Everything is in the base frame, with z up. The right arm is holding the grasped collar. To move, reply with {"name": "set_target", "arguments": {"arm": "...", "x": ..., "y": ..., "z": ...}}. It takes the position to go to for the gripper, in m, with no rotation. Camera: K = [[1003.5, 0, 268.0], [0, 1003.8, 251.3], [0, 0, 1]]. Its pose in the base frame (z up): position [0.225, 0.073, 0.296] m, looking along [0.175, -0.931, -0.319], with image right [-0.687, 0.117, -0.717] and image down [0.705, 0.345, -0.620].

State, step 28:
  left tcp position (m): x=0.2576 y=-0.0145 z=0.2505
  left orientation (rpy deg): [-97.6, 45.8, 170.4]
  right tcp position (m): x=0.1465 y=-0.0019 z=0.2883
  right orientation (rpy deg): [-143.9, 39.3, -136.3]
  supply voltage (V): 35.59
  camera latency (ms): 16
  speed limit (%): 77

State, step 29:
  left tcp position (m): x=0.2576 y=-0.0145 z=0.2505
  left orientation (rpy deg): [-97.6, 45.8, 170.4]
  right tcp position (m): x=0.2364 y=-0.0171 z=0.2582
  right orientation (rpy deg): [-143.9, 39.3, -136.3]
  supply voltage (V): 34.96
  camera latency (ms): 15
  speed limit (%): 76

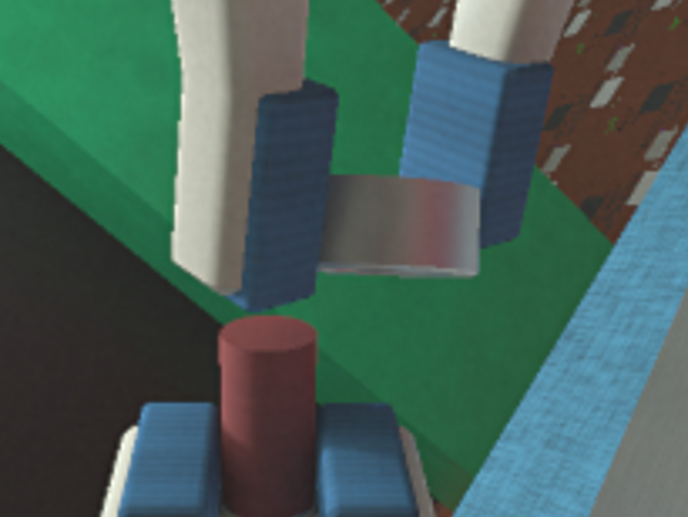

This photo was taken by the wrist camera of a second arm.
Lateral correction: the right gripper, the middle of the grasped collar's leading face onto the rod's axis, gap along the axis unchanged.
{"name": "set_target", "arguments": {"arm": "right", "x": 0.2431, "y": -0.0155, "z": 0.2654}}
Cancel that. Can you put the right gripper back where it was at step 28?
{"name": "set_target", "arguments": {"arm": "right", "x": 0.1465, "y": -0.0019, "z": 0.2883}}
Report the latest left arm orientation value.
[-97.6, 45.8, 170.4]
